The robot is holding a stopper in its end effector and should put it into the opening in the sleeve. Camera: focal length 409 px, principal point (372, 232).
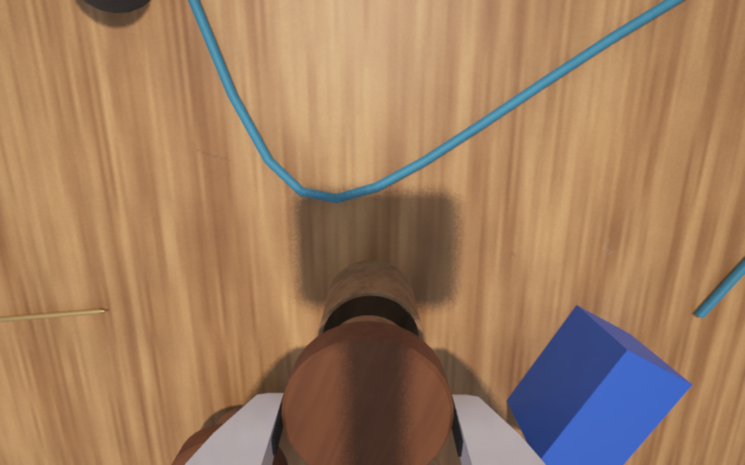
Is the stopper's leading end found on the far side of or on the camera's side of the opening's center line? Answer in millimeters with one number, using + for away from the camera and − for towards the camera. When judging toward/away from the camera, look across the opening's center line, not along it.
3
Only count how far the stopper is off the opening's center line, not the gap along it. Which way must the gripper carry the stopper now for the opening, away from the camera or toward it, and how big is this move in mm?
Toward the camera, 3 mm.
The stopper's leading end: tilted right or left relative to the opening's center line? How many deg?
0.1 degrees right
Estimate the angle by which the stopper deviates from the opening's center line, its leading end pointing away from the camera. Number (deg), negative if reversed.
0.1
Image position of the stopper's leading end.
(368, 354)
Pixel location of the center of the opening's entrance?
(370, 340)
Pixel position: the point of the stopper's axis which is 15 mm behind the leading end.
(368, 384)
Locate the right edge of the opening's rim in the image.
(419, 340)
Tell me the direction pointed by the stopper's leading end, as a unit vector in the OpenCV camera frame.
[0.00, -0.26, 0.97]
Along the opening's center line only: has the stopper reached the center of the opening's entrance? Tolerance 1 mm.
no
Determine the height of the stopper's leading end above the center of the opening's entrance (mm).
3
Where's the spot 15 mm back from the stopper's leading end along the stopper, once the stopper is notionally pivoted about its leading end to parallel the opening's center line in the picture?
(368, 384)
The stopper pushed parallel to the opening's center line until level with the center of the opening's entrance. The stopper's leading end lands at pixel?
(368, 349)
